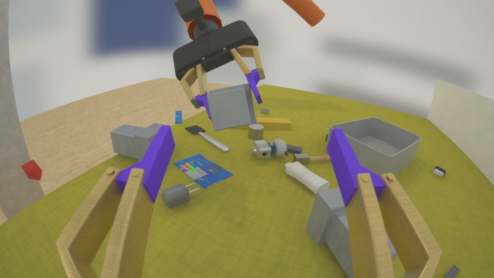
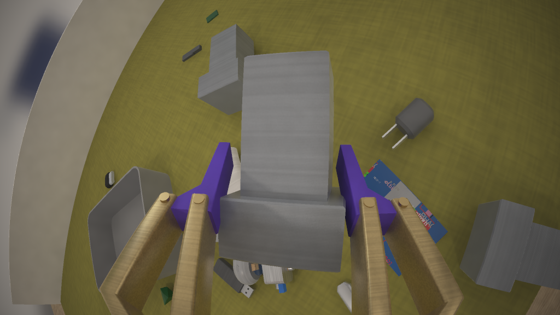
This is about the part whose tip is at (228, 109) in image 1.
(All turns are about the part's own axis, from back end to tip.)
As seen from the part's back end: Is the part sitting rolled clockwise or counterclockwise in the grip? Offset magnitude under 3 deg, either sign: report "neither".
counterclockwise
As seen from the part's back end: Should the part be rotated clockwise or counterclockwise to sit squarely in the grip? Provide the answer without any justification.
clockwise
